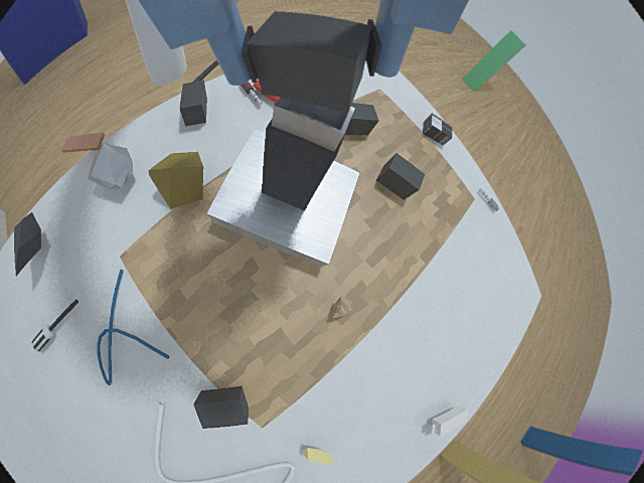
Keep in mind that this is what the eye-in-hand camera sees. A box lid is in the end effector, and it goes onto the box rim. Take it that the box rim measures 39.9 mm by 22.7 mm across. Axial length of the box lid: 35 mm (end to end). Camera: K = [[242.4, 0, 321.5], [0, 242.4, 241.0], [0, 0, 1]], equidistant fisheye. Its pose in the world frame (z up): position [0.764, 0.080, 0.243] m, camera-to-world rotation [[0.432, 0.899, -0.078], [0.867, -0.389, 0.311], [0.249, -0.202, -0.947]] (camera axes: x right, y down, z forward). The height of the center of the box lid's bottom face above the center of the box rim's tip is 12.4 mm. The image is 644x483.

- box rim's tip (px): [316, 105]
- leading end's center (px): [313, 83]
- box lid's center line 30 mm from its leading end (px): [311, 39]
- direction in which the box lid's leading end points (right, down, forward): [0.01, 0.10, 1.00]
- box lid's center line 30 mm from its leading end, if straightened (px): [329, 36]
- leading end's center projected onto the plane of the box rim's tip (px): [308, 99]

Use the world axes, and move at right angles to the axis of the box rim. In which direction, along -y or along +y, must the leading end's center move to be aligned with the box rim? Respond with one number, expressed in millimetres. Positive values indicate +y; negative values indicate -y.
2.3

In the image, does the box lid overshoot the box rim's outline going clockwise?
No.

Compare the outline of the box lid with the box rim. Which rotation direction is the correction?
Clockwise

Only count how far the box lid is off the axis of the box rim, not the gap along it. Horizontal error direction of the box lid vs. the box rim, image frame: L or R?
L

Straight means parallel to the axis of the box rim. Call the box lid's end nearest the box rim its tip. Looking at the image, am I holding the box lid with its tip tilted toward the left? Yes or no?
No

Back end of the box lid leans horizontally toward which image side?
Left

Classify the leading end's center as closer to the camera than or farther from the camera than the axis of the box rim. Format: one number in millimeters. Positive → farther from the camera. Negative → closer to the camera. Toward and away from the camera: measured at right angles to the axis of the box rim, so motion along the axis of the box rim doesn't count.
2.9

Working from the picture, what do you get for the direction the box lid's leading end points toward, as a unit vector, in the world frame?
[0.01, 0.28, -0.96]

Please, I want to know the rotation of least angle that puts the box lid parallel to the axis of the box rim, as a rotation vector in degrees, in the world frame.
[-16, 1, 0]

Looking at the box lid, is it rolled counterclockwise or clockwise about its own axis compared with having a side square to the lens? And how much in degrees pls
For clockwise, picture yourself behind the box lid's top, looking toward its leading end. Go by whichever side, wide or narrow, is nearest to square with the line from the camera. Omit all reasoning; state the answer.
clockwise, 22 degrees

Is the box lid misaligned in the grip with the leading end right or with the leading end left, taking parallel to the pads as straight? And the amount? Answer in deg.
0 degrees

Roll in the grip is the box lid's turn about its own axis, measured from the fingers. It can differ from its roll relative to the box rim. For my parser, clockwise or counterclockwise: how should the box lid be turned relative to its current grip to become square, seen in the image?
counterclockwise

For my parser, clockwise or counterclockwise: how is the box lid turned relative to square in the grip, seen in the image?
clockwise

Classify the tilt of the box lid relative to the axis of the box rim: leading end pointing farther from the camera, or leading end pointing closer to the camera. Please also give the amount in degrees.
farther, 9 degrees

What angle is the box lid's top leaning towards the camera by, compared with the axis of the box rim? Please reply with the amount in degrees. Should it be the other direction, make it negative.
9
